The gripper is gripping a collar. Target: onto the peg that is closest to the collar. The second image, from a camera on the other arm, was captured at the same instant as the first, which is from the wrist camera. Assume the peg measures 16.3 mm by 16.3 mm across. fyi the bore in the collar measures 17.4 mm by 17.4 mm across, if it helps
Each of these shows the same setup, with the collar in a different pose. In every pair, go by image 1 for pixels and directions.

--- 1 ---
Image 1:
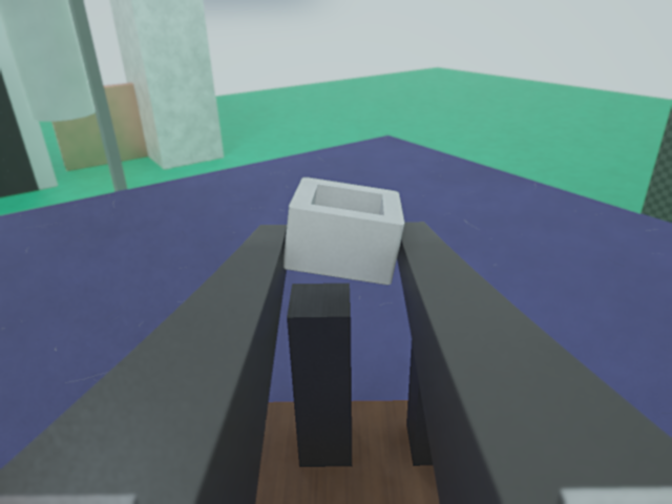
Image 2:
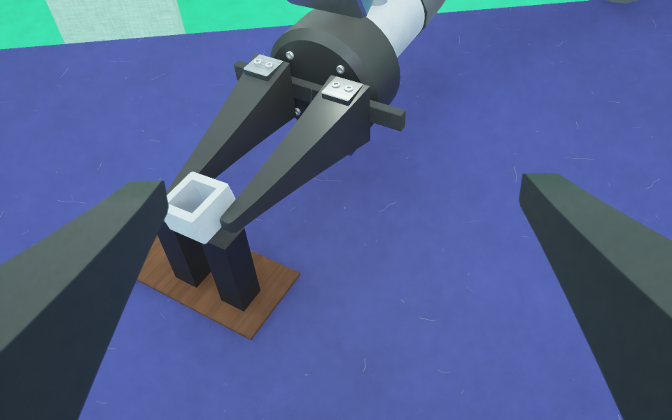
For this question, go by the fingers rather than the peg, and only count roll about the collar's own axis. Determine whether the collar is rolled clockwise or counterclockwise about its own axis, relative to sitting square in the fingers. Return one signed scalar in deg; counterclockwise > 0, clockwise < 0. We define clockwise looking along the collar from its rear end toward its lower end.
-3

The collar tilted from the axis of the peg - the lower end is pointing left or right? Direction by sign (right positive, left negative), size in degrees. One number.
-9

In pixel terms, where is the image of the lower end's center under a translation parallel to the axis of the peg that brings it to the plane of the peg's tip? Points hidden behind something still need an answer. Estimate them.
(340, 292)

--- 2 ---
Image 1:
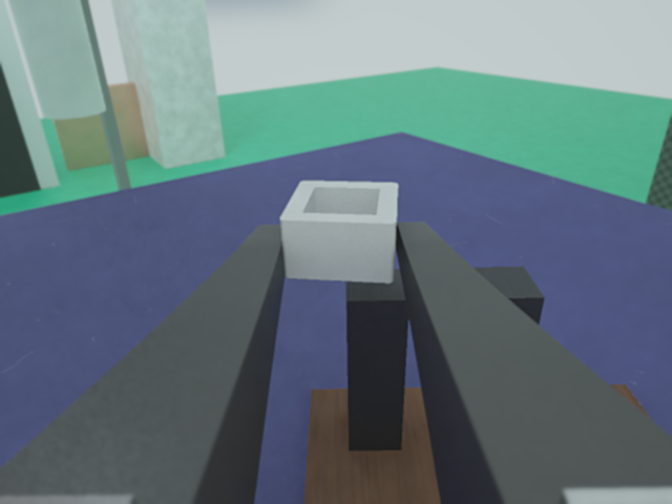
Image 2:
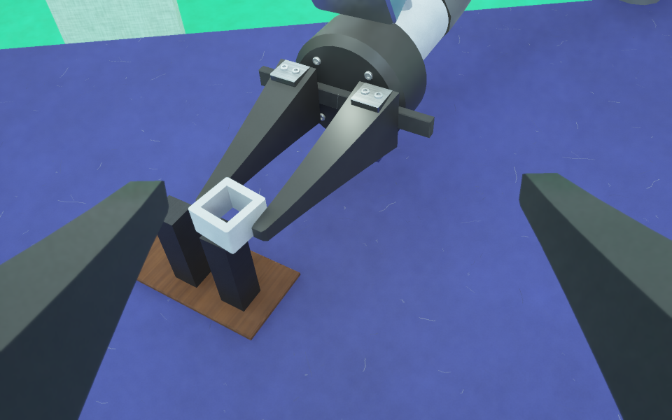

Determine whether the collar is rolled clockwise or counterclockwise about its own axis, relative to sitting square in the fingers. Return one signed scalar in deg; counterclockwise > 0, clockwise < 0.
-7

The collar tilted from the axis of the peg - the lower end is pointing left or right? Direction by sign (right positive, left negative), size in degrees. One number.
0

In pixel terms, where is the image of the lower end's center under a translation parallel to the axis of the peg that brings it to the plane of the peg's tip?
(344, 286)

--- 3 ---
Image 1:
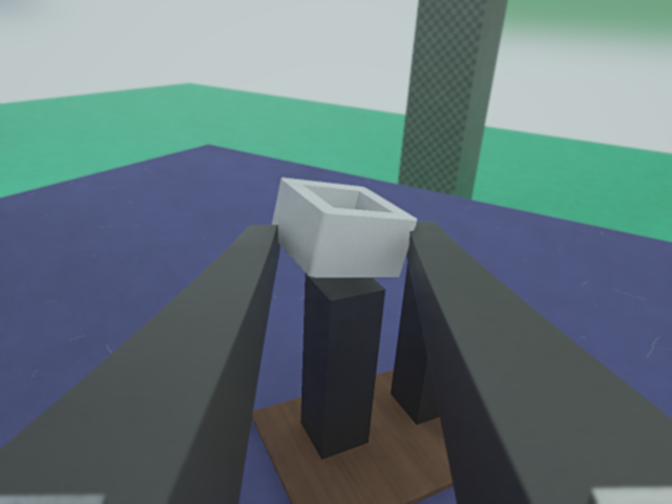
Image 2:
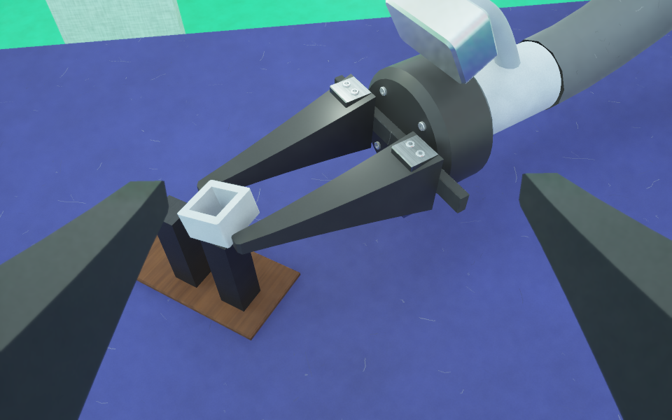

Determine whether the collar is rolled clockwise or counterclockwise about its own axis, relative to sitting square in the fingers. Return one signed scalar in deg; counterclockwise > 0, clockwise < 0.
29

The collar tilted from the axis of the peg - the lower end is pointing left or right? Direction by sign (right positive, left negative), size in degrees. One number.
-10

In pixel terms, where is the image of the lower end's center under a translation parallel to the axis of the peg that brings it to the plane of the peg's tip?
(331, 283)

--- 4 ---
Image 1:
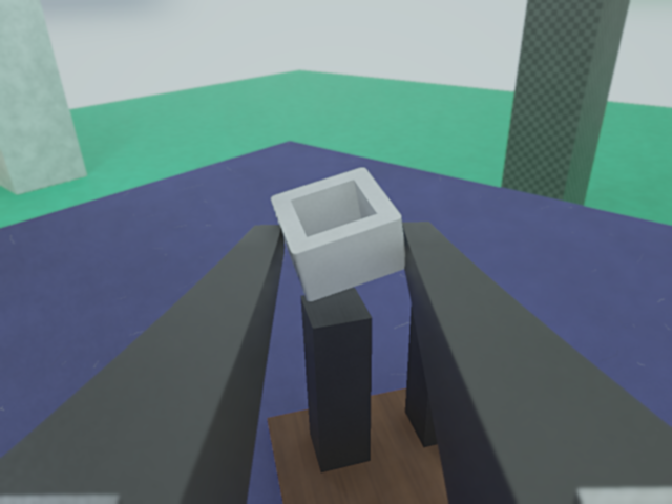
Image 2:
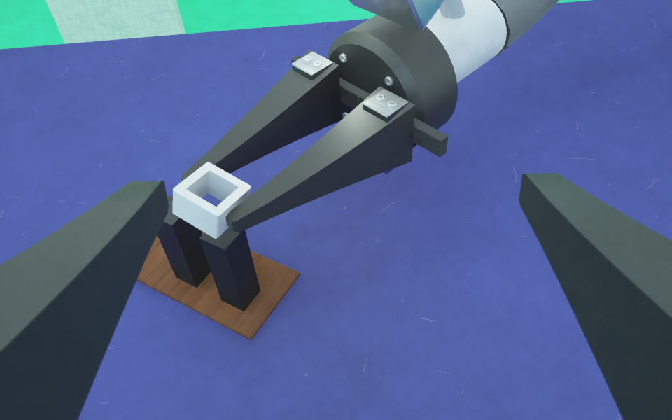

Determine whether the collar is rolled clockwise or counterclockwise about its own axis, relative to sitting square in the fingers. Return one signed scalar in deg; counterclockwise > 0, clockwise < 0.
17

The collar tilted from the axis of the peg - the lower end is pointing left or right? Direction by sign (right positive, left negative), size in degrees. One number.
9

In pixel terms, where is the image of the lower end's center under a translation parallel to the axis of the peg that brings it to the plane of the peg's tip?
(343, 304)

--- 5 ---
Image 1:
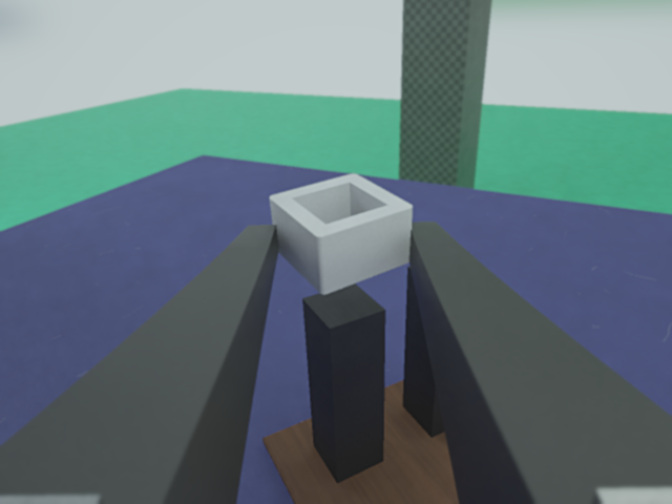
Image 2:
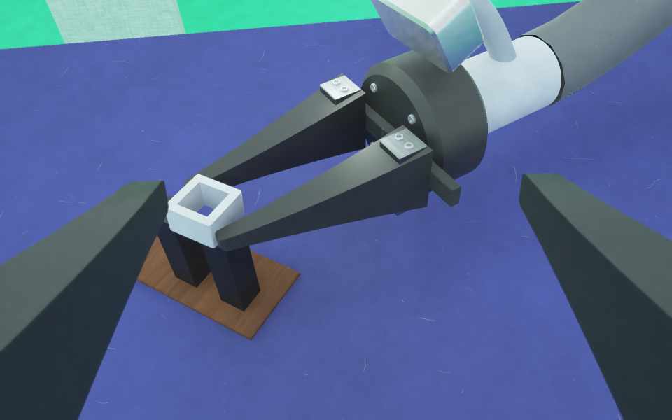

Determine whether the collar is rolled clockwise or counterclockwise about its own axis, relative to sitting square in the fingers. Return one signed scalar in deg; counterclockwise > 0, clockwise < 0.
31

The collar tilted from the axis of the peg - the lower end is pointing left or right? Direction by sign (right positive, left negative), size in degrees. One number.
0

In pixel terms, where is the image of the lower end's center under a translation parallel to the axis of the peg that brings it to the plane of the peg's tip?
(342, 294)

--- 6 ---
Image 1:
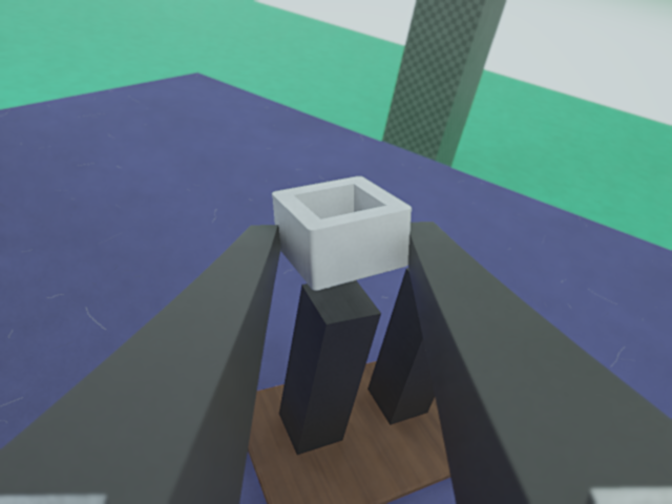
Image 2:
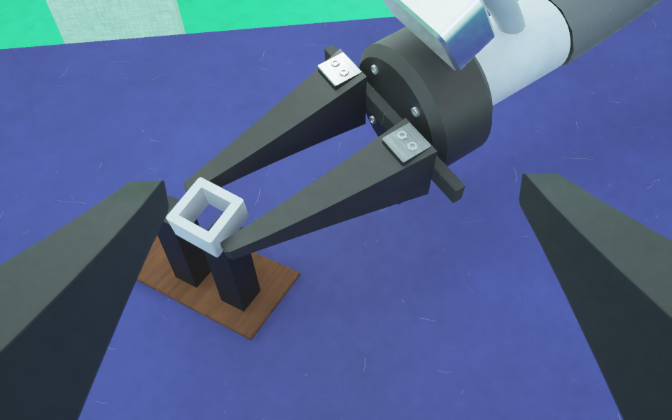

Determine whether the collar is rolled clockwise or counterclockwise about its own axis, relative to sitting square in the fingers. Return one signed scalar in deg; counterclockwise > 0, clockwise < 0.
26

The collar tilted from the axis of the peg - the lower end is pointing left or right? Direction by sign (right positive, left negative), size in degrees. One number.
12

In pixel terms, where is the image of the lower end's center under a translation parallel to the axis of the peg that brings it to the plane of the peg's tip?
(332, 288)
